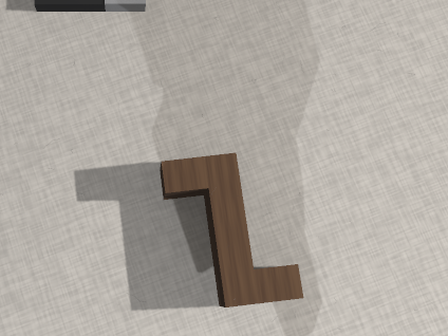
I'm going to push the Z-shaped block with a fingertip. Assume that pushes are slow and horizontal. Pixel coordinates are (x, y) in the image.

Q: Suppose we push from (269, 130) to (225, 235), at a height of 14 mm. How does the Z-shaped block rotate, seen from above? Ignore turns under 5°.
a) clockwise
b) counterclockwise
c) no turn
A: b
